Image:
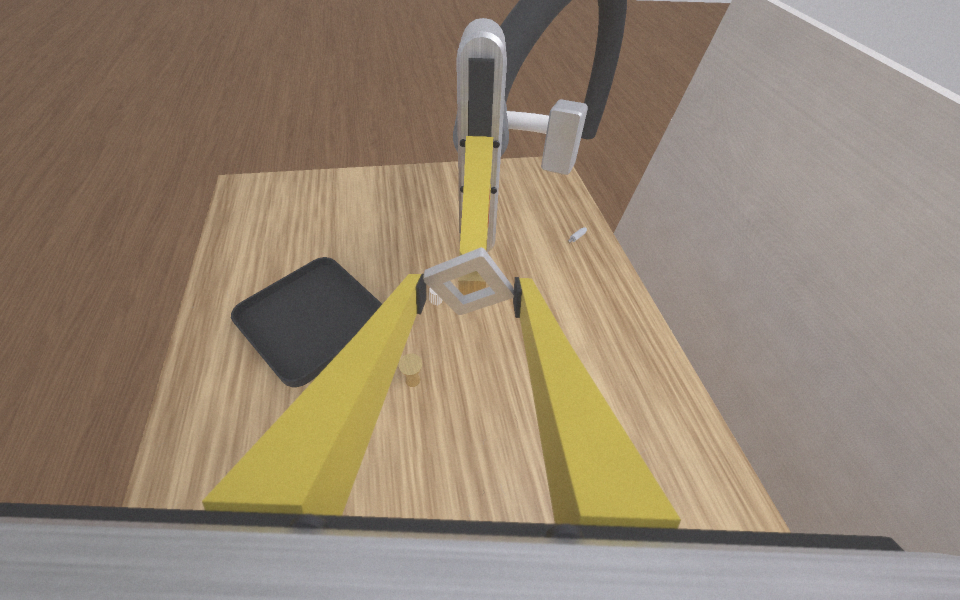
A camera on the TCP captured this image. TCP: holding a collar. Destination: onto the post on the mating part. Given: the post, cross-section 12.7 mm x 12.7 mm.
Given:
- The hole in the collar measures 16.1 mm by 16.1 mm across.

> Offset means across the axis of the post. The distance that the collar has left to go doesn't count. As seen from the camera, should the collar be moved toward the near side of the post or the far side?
far
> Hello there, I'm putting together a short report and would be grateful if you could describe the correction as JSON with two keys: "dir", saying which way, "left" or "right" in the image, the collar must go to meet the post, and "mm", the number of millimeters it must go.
{"dir": "right", "mm": 1.2}
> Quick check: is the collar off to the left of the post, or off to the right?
It's off to the left.
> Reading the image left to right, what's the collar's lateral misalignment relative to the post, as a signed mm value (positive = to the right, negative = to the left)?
-1.2 mm
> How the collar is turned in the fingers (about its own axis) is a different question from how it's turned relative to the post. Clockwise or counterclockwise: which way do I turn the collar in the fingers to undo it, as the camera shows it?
clockwise
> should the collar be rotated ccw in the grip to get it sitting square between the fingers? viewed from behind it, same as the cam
no
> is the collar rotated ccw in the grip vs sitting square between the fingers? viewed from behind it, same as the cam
yes
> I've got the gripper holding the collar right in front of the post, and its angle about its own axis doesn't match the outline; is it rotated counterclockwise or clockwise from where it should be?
It's rotated 31.0° counterclockwise from where it should be.
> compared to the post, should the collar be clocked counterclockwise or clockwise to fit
clockwise
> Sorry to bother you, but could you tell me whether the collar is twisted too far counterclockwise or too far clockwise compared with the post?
Counterclockwise
